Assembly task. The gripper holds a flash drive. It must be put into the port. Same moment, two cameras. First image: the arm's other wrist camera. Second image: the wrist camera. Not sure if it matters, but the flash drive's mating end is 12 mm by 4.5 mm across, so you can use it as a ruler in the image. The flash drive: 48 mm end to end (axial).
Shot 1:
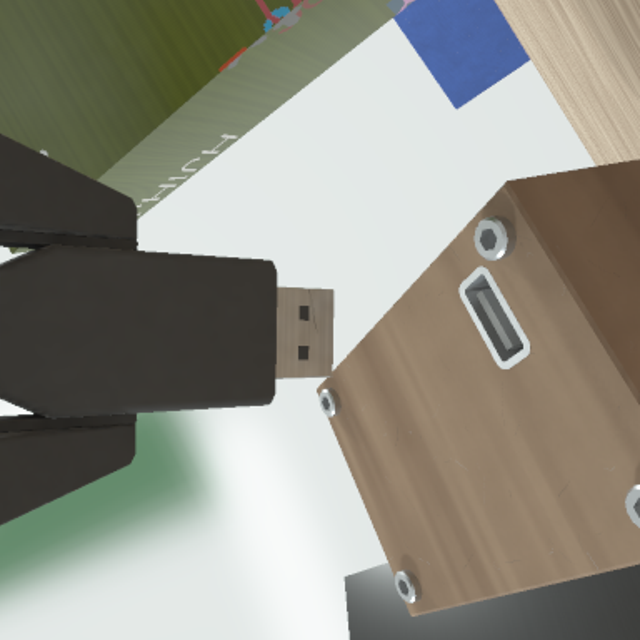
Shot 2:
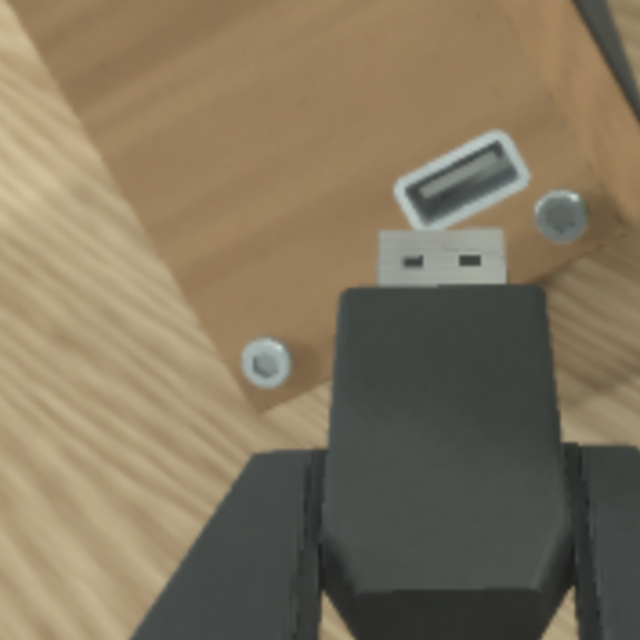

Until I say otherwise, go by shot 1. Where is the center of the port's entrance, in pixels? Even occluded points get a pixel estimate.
[493, 317]
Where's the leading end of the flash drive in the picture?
[322, 333]
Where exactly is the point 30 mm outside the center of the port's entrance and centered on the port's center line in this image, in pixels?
[308, 356]
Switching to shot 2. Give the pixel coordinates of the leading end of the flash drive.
[441, 247]
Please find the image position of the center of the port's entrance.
[461, 183]
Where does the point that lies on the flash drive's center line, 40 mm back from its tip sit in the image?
[446, 537]
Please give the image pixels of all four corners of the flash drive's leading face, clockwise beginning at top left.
[377, 229], [504, 227], [503, 266], [379, 268]
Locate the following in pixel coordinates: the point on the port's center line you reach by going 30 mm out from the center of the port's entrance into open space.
[407, 261]
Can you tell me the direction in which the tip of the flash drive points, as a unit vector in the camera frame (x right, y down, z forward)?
[-0.01, -0.52, 0.86]
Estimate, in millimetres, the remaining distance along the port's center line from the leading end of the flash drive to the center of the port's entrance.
27.1 mm
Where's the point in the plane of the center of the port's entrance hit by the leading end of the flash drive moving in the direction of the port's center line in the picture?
[485, 179]
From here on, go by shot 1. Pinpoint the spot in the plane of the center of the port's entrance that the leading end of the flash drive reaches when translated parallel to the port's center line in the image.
[487, 299]
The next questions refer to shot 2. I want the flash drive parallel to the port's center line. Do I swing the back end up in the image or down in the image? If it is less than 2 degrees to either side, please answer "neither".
Up
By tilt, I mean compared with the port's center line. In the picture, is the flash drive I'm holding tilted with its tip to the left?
Yes
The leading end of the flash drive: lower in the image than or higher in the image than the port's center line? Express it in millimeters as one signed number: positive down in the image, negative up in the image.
-0.6
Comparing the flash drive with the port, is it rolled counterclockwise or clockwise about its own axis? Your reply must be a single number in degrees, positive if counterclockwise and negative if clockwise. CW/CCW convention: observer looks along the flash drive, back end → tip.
-30.4
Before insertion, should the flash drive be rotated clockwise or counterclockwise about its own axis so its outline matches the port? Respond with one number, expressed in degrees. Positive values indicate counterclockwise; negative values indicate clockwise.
30.4
